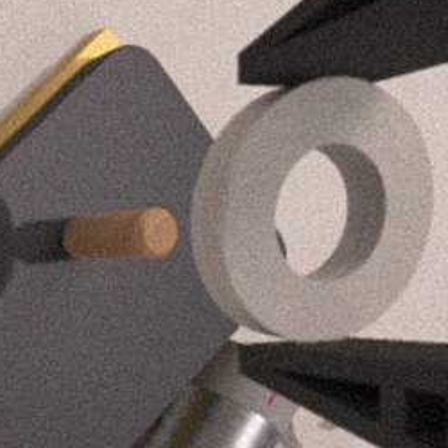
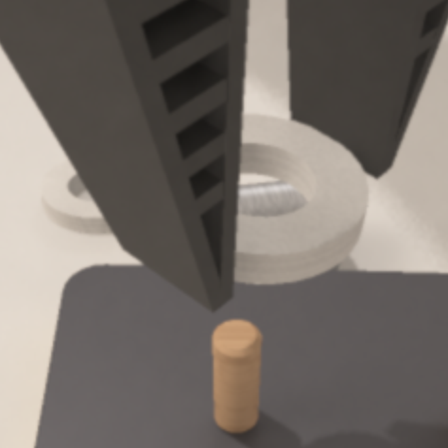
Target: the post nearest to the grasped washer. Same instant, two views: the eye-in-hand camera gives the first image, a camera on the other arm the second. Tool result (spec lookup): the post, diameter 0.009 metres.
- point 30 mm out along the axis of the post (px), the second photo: [239, 210]
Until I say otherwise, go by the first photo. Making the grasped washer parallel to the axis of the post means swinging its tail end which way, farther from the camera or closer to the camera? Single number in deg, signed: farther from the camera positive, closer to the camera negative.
1
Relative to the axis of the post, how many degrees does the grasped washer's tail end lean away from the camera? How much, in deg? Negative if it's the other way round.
-1
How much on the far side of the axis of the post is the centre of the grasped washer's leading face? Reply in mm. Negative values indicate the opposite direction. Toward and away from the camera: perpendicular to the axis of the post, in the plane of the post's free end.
-4.1
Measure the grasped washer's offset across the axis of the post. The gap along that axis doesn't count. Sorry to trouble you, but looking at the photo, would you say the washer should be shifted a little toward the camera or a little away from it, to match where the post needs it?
away
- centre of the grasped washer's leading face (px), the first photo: [295, 213]
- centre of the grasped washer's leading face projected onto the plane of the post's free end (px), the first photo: [139, 226]
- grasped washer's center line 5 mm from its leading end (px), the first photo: [327, 213]
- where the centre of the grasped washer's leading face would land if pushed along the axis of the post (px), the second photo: [250, 350]
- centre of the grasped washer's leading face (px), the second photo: [254, 209]
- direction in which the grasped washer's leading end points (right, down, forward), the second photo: [-0.12, 0.63, 0.76]
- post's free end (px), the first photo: [159, 232]
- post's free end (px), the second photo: [237, 334]
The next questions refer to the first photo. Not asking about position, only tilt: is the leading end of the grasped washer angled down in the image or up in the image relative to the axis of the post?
up
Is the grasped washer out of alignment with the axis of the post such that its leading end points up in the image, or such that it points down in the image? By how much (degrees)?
up, 4°
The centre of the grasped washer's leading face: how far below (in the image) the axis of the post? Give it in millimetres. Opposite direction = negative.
-1.4
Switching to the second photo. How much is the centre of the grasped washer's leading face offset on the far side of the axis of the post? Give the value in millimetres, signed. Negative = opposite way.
-3.6
